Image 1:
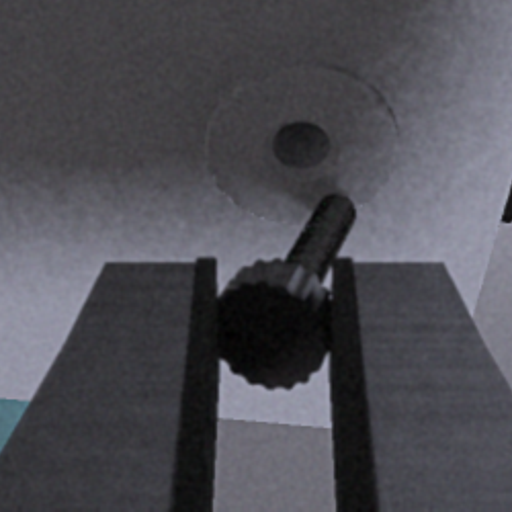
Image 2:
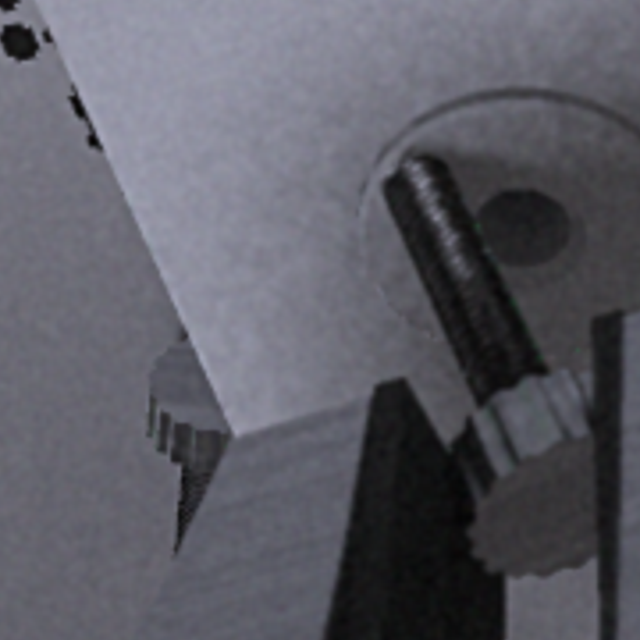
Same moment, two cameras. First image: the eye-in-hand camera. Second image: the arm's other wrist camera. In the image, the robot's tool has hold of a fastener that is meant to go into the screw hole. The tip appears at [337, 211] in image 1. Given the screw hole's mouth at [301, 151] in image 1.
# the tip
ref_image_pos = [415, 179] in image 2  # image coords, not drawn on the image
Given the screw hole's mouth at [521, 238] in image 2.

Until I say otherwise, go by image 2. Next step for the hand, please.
Swing the fastener's back end 21.0° left and 4.7° toward the camera, pivoting on its tip. Shift the fastener 6 mm right and 4 mm away from the camera. Then slide it straight in.

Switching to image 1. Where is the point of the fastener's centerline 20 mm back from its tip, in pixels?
[277, 317]

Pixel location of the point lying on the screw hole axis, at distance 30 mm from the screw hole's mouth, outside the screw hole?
[309, 403]

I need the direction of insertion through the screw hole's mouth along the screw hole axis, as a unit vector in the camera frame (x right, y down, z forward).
[0.00, -0.50, 0.87]

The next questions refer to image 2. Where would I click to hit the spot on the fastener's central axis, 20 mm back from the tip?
[545, 458]

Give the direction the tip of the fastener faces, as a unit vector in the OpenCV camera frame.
[-0.35, -0.55, 0.76]

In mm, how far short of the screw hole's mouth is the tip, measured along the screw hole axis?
1 mm

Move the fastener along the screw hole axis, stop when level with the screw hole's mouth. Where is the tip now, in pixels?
[416, 170]

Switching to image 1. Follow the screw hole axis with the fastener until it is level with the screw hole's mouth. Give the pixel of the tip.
[337, 205]

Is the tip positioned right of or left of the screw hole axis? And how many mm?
Right, 3 mm

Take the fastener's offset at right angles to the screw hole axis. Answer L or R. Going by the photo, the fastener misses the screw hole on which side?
R
